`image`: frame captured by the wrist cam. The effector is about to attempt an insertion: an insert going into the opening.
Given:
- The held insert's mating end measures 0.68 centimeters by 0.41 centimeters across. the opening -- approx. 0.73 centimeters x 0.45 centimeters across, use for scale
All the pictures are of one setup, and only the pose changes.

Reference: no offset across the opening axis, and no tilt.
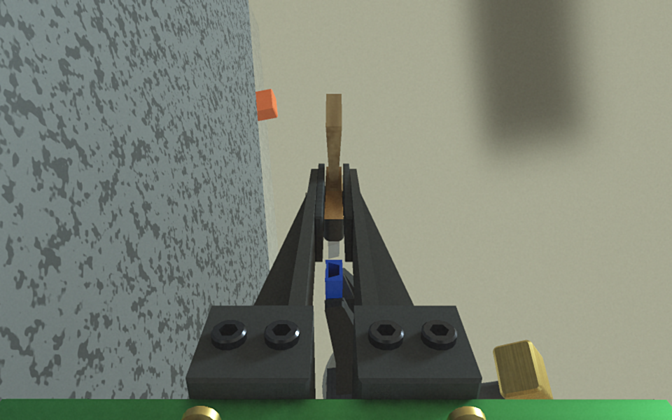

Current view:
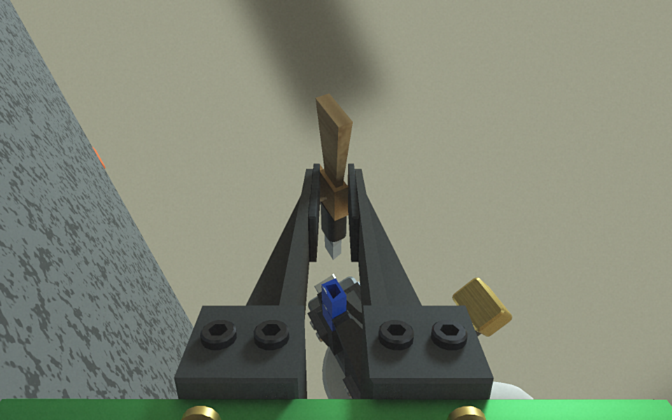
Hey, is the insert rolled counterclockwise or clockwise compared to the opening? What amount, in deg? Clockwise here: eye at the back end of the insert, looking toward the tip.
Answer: 0°
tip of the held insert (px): (333, 251)
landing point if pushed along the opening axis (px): (333, 289)

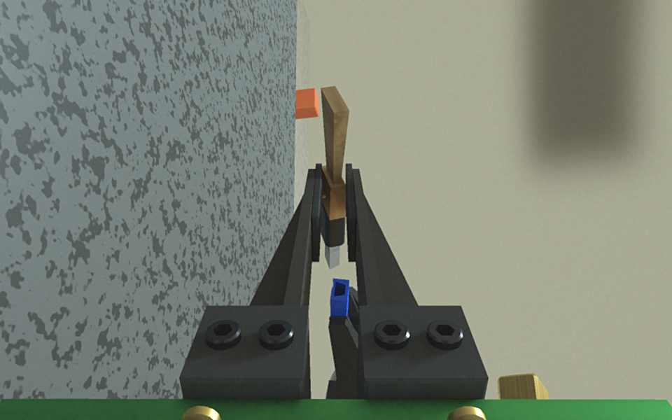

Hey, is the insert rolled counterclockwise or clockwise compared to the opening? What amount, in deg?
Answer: counterclockwise, 23°
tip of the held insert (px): (332, 261)
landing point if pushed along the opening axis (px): (332, 294)

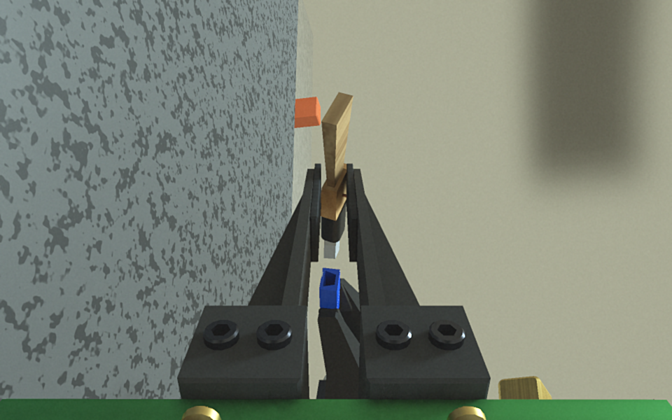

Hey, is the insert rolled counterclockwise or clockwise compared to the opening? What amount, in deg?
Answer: clockwise, 13°
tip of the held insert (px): (332, 253)
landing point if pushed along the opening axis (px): (332, 268)

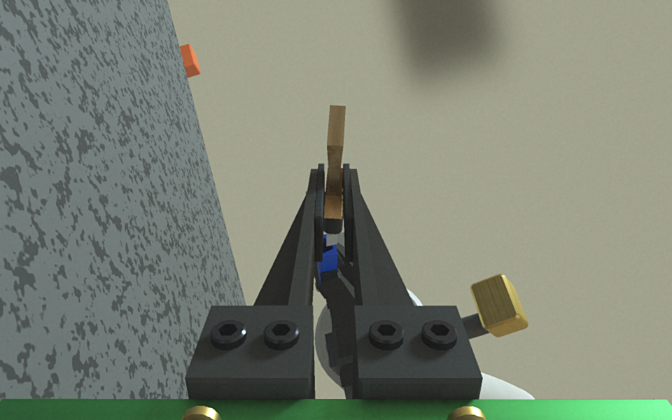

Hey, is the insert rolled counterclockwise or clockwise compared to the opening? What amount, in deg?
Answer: clockwise, 14°
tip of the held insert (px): (332, 238)
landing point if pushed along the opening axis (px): (332, 249)

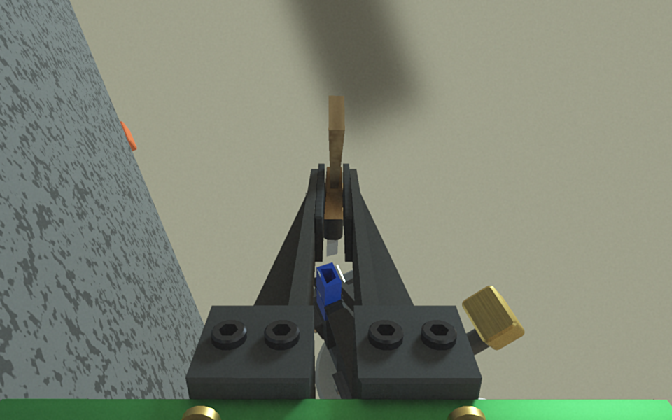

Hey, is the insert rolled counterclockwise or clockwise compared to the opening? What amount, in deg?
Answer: clockwise, 21°
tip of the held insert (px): (332, 249)
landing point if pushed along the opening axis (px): (331, 265)
